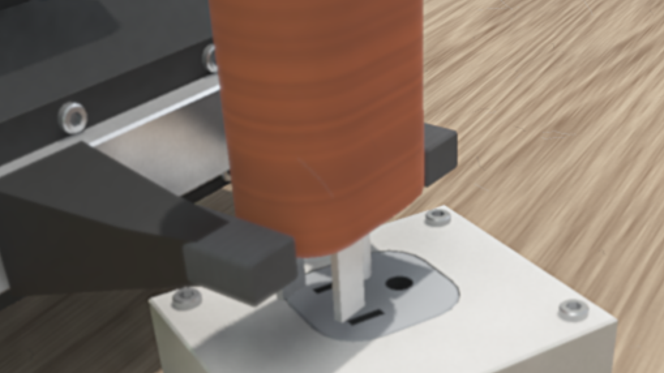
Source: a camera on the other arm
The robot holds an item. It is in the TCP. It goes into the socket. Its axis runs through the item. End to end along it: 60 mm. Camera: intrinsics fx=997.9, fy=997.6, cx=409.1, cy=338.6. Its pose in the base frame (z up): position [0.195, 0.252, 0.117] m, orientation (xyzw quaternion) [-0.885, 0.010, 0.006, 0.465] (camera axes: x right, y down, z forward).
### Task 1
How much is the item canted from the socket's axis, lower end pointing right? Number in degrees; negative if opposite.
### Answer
0
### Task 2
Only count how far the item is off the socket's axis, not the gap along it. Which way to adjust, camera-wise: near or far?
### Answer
Far.
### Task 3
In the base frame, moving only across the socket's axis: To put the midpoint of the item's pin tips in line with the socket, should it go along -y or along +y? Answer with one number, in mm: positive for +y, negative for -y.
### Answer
+6.4
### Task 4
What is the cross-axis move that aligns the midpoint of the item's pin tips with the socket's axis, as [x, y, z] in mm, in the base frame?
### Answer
[5.6, 6.4, 0.0]
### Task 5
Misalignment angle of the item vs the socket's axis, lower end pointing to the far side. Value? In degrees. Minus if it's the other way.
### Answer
0
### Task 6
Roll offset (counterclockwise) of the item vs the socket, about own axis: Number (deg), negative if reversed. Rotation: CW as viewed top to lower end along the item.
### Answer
+23
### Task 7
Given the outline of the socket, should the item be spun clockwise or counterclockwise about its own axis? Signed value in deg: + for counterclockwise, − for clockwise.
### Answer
-23
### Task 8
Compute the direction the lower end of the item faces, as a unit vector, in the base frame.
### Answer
[-0.01, 0.00, -1.00]
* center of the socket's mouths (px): (372, 292)
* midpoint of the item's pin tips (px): (338, 290)
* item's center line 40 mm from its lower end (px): (324, 67)
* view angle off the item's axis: 59 deg
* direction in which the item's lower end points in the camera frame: [0.01, 0.83, 0.56]
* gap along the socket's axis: 4.6 mm
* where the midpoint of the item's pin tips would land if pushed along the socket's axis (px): (340, 312)
